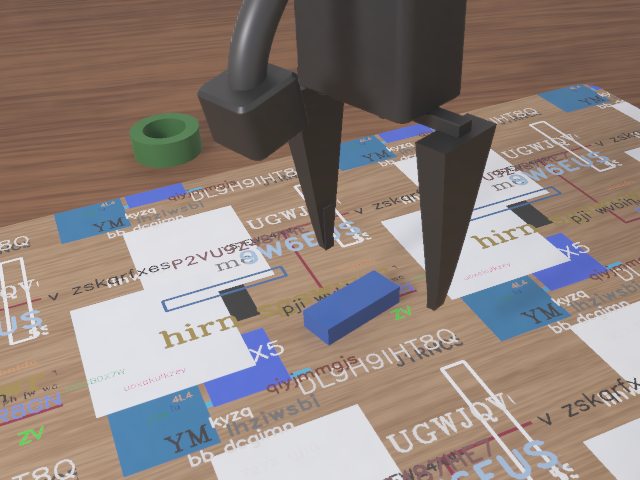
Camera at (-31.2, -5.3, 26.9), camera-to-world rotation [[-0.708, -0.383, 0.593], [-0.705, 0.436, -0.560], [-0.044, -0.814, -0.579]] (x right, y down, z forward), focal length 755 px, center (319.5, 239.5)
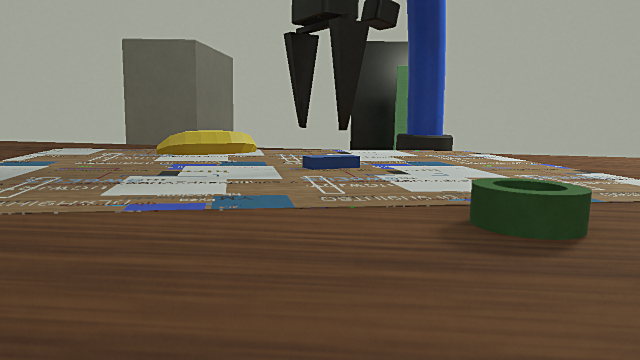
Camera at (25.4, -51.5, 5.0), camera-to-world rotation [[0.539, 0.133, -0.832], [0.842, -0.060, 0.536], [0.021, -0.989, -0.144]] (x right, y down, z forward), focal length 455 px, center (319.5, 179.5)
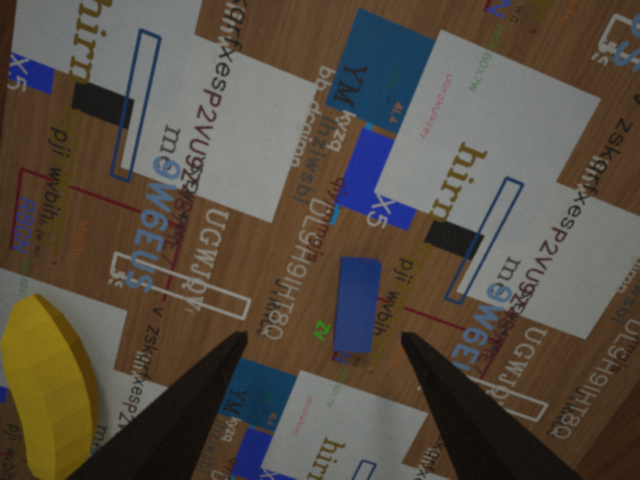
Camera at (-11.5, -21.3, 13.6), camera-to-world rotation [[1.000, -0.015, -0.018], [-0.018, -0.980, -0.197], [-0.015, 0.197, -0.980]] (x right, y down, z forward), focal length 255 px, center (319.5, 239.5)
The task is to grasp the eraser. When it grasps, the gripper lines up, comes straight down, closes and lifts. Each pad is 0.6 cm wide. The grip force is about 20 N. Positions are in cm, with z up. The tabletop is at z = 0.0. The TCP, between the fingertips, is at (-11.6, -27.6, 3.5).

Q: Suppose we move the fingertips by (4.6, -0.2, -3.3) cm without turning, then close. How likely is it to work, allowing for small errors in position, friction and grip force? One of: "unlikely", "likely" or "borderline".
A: unlikely
